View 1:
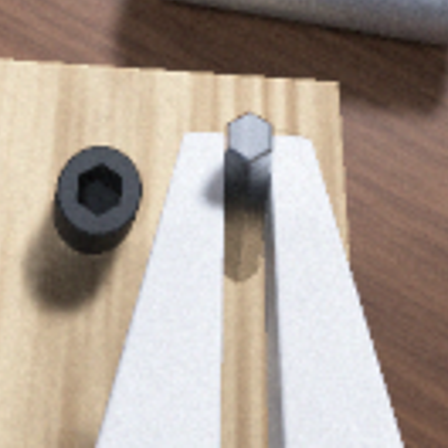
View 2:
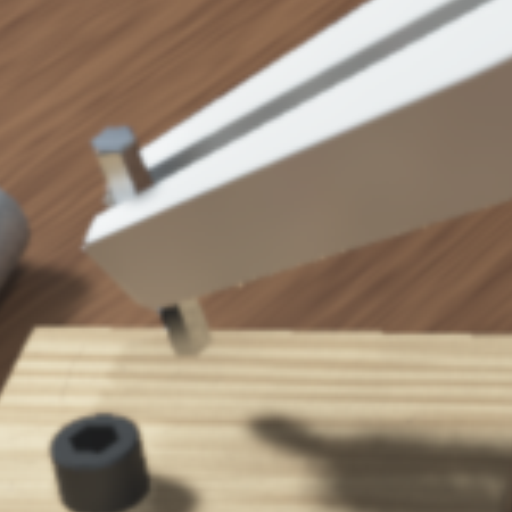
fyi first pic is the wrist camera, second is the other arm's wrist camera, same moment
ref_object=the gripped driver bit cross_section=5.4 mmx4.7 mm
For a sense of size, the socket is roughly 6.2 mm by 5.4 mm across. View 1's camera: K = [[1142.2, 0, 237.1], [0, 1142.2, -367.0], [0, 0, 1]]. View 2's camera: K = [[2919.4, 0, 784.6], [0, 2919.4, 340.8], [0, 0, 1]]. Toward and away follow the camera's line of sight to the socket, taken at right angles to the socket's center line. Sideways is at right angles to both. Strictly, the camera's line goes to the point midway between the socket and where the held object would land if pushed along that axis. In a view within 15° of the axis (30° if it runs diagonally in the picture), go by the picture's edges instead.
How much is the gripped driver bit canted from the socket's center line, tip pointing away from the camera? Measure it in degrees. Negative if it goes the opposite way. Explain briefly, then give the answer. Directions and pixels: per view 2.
If it were straight, the gripped driver bit would be seen about 56° from end-on
It's seen about 51° from end-on
Its tail end leans 56 - 51 = 5° closer to the camera, so its tip points farther from the camera
Answer: 5
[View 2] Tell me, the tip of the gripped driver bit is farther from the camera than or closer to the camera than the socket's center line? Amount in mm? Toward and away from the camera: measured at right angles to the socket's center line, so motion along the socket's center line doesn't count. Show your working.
View 2: tip at (192, 344), socket at (94, 438)
View 1: tip at (238, 260), socket at (99, 189)
Let g be the gap along the axis, d the offset away from view 2's camera, and s the offset to the right in view 2
s ≈ 13.2 mm
In view 2 it looks 8.5 mm out along the axis: 0.81 g + 0.58 d - 0.01 s = 8.5
In view 1 it looks 18.1 mm across the axis (right is positive): 0.84 d + 0.55 s = 18.1
Solving: g = 1.4 mm, d = 12.9 mm
Answer: Farther, 12.9 mm
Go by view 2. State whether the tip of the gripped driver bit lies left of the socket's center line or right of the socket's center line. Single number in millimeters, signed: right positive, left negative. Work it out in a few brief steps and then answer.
Tip at (192, 344), socket at (94, 438)
Gap along the axis ≈ 1.5 mm
Pushed straight in, it lands at (194, 354)
Its miss has a component of 115.0 px right
Scale that way ≈ 8.68 px/mm
Offset = 115.0 / 8.68 = 13.2 mm
Answer: 13.2
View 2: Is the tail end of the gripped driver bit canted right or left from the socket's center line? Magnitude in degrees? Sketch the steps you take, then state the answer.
Tip at (192, 344)
30 mm back along its center line: (118, 152)
If it were straight, that would be at (152, 130)
The difference has a component of 37.7 px left
At about 9.01 px/mm, that's 37.7 / 9.01 = 4.2 mm
Its tail end leans asin(4.2 / 30) = 8° that way, so its tip points right
Answer: Left, 8°
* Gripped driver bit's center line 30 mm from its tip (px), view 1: (249, 145)
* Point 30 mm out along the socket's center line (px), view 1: (125, 93)
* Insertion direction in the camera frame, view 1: [-0.18, 0.68, 0.72]
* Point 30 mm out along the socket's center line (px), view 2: (46, 221)
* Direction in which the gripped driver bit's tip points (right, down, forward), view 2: [0.14, 0.72, 0.68]
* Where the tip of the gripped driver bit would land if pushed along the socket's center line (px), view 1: (236, 264)
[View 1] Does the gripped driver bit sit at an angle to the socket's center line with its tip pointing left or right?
Right
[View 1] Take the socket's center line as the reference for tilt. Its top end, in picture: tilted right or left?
left
